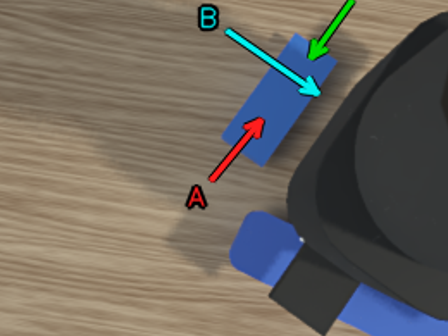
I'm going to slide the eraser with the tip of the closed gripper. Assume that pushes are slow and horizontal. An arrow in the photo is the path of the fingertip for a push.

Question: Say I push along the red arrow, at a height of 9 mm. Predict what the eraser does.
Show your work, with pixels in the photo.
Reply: The push goes from (212, 179) to (260, 121).
In the photo, it goes mostly up.
The center of mass is at (278, 100).
The push's line passes through the center of mass.
Pushing up, through the center of mass, slides it with almost no turn.
Answer: It slides along with almost no turn.
